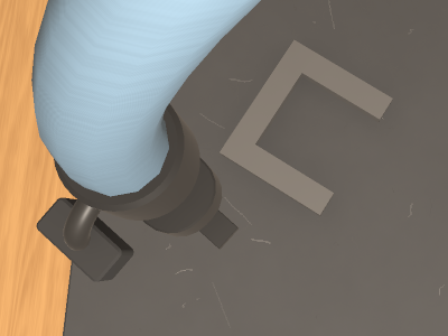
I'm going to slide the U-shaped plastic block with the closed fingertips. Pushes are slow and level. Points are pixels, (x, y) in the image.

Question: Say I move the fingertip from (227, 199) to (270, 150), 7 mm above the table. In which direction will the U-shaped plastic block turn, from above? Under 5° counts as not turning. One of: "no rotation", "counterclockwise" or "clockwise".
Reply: no rotation
